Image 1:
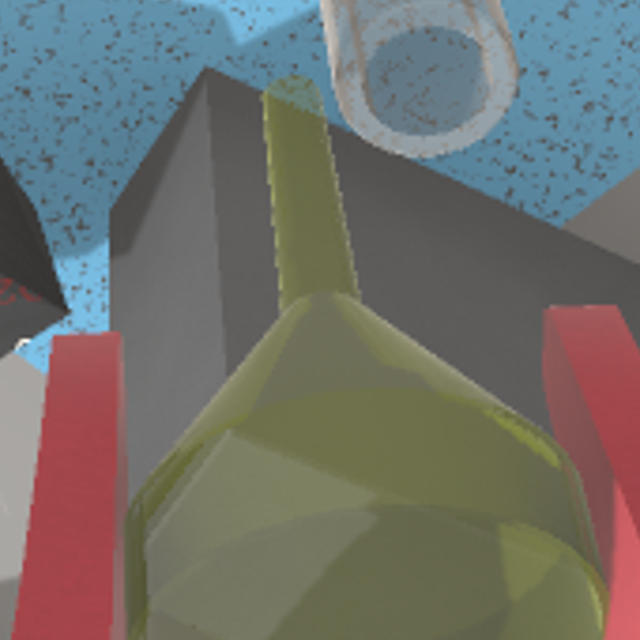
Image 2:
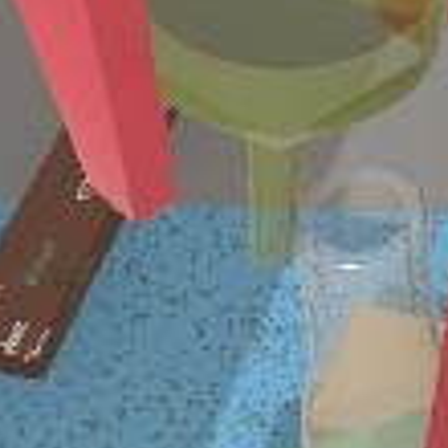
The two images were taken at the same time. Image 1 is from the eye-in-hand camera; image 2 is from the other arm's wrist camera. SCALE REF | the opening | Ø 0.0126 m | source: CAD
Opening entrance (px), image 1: (427, 82)
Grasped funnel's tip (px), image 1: (291, 96)
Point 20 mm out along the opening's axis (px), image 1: (456, 203)
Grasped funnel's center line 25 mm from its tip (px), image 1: (319, 296)
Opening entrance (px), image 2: (359, 215)
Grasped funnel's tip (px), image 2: (272, 253)
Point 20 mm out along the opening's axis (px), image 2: (345, 109)
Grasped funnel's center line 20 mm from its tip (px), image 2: (276, 161)
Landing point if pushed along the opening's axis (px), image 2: (275, 267)
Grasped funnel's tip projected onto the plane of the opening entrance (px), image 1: (289, 81)

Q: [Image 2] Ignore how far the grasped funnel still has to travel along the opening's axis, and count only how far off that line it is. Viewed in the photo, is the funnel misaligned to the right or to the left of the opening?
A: Left

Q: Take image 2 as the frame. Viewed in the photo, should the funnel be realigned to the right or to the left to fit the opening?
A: Right

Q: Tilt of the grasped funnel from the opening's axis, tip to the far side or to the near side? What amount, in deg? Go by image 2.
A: Far side, 8.8°

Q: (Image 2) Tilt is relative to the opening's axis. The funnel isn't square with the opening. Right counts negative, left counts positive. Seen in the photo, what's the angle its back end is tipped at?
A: -7.0°

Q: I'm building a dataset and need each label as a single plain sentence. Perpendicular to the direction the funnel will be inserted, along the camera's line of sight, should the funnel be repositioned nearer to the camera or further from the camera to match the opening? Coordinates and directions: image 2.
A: It should be repositioned further from the camera.

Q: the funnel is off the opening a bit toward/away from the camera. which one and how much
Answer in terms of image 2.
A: toward, 6 mm
